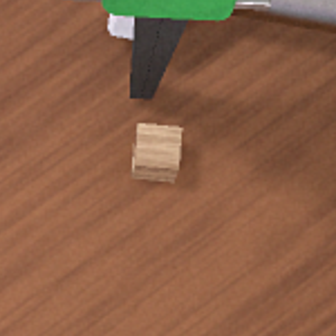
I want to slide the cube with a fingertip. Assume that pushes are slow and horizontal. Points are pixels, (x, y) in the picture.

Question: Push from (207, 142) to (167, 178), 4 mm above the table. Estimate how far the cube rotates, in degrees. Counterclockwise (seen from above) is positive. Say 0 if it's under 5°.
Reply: -21
